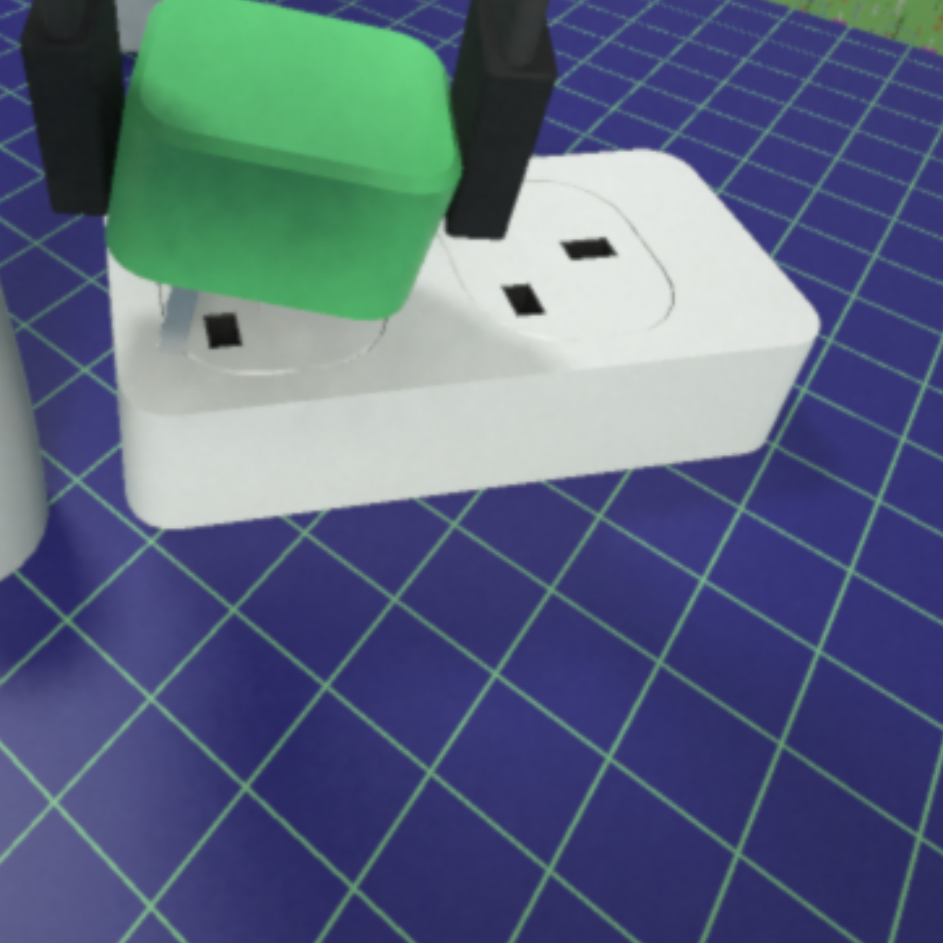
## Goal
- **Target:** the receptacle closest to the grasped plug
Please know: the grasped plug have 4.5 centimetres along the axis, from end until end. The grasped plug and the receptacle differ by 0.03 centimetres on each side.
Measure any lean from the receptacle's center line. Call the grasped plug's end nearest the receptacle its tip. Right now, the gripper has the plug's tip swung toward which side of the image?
Left

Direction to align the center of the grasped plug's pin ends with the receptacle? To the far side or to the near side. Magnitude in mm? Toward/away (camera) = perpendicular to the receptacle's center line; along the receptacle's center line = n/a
9.1 mm to the far side

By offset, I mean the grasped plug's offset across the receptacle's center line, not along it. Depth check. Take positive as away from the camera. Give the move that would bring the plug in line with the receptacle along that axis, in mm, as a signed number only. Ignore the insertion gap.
+9.1

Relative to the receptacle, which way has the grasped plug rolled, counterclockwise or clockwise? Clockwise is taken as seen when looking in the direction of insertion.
clockwise

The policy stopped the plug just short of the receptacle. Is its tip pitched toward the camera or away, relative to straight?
Its tip is pitched away from the camera.

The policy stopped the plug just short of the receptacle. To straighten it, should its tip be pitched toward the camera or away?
Its tip should be pitched toward the camera.
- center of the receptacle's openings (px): (268,278)
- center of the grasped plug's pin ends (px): (238,300)
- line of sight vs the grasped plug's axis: 45 deg
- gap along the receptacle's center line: 3.3 mm
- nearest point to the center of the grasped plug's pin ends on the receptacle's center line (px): (269,264)
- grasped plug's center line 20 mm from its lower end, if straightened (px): (241,202)
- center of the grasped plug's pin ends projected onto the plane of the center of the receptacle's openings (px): (238,315)
